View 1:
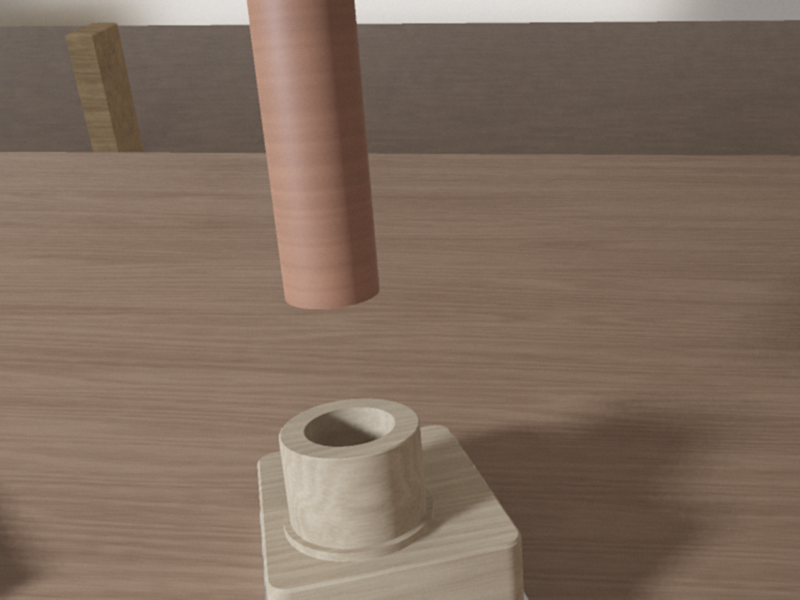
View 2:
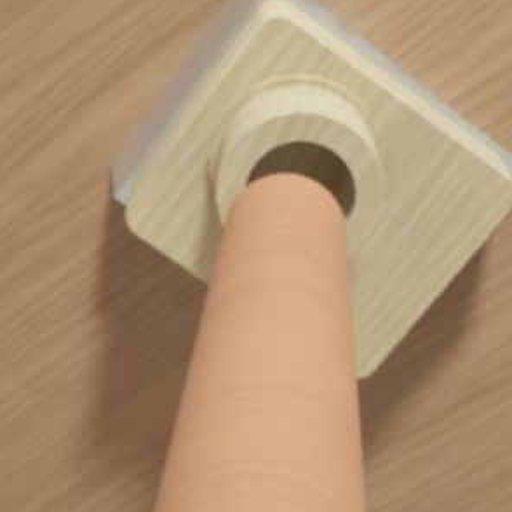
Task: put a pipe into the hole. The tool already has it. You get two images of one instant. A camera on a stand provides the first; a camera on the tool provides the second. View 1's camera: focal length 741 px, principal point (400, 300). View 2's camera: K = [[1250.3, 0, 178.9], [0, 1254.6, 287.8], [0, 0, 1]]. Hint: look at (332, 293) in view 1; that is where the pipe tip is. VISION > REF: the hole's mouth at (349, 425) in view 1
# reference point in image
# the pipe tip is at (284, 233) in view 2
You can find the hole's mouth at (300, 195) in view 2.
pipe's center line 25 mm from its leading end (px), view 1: (322, 196)
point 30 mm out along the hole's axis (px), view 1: (338, 323)
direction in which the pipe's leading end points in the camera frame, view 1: [0.07, 0.94, 0.32]
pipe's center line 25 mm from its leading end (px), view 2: (281, 273)
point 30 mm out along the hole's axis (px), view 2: (305, 239)
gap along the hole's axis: 40 mm
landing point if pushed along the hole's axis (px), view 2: (280, 174)
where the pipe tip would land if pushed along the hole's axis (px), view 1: (348, 436)
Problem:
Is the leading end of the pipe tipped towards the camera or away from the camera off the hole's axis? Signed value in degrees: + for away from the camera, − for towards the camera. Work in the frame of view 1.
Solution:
+4
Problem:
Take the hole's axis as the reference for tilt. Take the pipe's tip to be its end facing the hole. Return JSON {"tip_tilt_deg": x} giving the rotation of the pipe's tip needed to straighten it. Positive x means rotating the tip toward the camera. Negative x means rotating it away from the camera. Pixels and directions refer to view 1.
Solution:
{"tip_tilt_deg": 4}
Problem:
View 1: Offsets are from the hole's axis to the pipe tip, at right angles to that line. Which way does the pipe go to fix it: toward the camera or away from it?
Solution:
Away from the camera, 7 mm.
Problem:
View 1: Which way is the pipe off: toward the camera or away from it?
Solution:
Toward the camera, 7 mm.
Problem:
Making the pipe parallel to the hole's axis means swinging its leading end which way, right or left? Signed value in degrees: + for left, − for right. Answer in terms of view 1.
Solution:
0
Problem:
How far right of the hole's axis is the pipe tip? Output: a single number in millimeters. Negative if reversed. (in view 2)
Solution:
-4
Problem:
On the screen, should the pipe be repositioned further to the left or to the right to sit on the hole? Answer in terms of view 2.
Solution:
It should be repositioned further to the right.
